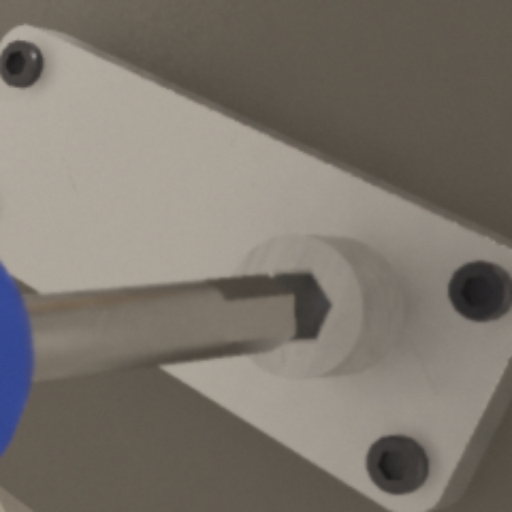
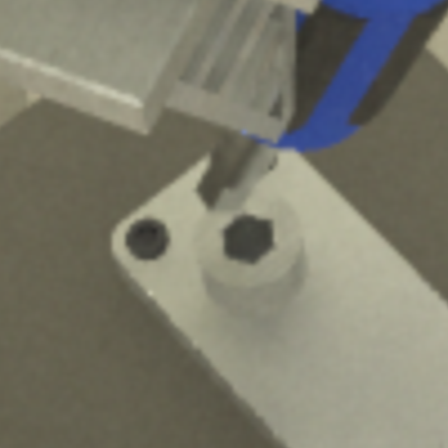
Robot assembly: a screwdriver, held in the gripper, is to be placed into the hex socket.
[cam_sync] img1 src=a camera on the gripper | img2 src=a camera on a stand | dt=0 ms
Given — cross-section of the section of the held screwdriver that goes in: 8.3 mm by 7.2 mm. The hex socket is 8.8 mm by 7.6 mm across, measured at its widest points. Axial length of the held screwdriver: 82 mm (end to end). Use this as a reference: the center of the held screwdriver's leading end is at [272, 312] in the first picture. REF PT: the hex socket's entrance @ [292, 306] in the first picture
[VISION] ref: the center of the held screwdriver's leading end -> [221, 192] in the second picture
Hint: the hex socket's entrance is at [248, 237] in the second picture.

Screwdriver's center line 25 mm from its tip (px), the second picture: [262, 119]
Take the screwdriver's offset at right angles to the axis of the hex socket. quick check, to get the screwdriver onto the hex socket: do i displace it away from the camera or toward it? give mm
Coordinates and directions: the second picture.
toward the camera, 2.3 mm
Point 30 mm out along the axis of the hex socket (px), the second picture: [230, 142]
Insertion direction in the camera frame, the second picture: [0.06, 0.51, 0.86]
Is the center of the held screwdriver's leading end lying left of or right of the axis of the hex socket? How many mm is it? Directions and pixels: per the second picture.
2.6 mm left
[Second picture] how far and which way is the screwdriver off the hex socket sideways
2.6 mm left
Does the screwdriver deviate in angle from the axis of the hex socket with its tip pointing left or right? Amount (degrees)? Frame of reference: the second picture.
17 degrees left
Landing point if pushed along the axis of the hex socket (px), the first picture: [321, 311]
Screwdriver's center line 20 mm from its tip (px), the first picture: [125, 327]
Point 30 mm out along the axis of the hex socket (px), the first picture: [151, 308]
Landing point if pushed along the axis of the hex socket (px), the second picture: [228, 226]
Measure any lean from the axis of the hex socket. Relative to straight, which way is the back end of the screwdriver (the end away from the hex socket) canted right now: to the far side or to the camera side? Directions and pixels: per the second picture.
Camera side
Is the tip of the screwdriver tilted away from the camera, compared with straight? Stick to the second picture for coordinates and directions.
Yes
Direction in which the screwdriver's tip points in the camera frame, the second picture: [-0.26, 0.45, 0.85]
